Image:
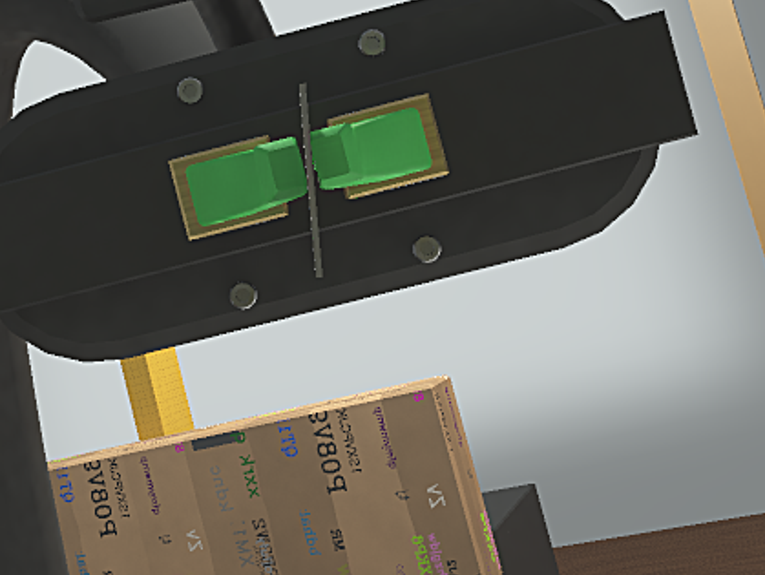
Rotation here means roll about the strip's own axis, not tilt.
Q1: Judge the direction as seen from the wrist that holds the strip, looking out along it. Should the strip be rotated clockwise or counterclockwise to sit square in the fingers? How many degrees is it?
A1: Clockwise, 10°
